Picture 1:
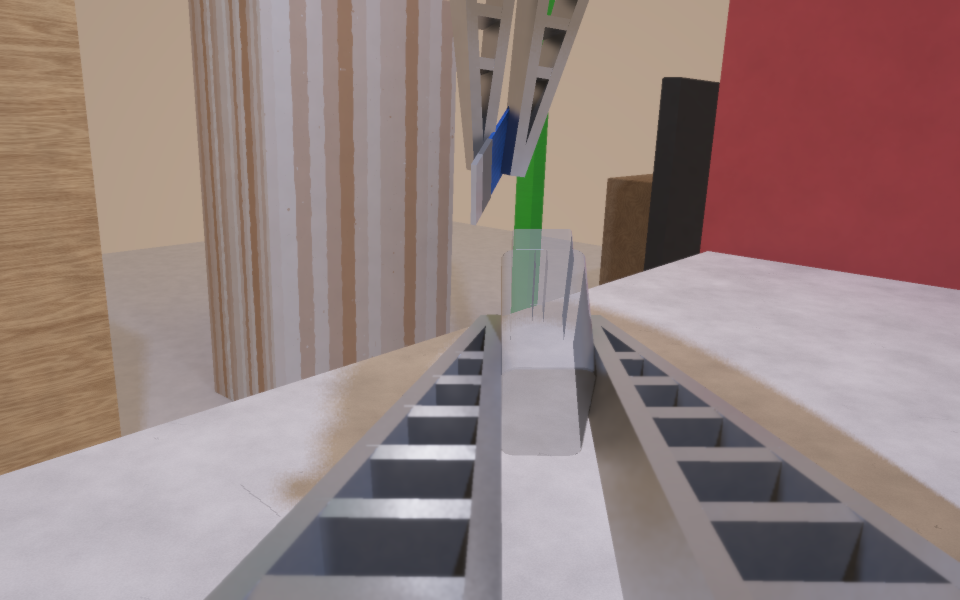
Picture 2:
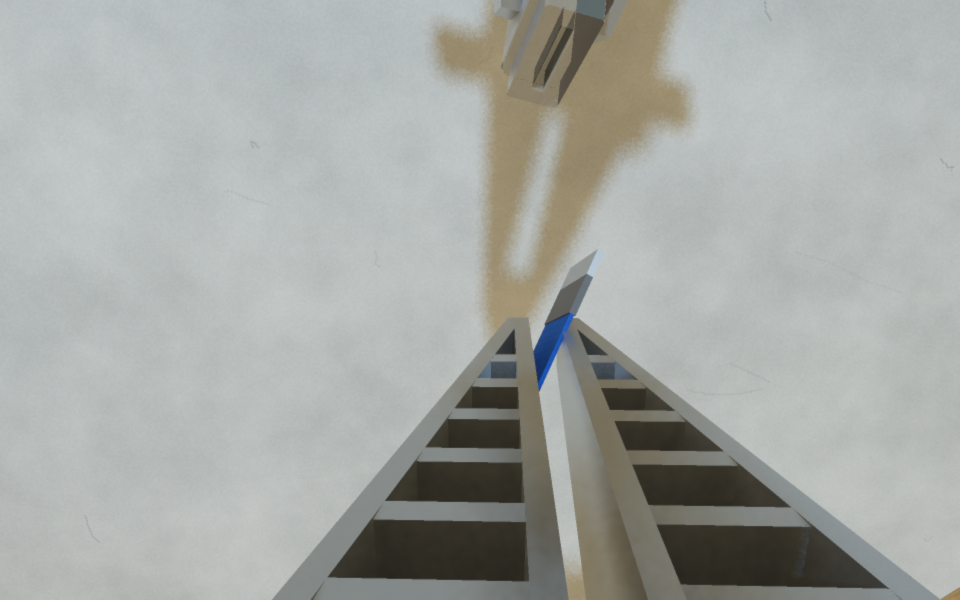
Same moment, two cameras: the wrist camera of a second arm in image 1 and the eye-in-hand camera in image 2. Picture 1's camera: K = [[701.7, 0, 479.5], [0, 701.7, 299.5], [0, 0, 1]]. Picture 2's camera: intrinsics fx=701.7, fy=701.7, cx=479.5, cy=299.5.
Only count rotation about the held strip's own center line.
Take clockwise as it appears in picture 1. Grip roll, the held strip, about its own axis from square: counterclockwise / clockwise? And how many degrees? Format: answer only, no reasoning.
Counterclockwise, 13°
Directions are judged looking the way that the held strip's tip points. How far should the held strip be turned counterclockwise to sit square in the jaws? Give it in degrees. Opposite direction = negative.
13
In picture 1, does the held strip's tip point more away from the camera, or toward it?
Toward
